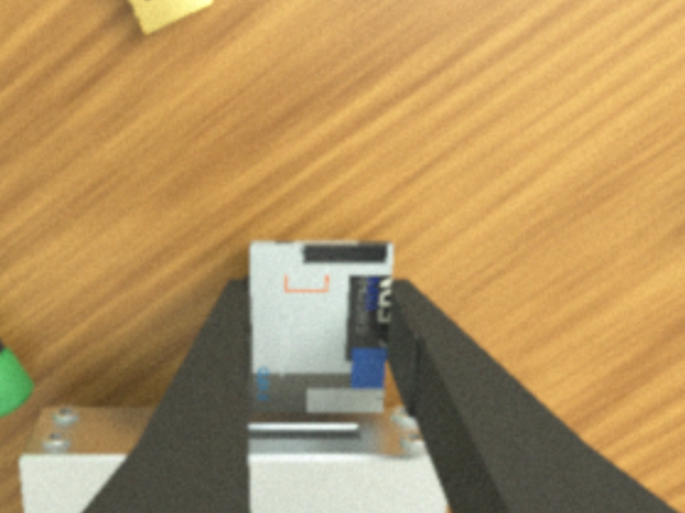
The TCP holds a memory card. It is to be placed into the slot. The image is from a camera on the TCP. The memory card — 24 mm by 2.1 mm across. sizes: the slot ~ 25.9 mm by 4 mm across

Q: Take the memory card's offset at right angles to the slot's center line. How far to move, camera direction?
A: 5.7 mm toward the camera.

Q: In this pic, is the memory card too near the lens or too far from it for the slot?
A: Too far

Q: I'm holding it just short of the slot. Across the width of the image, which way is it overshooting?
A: To the right.
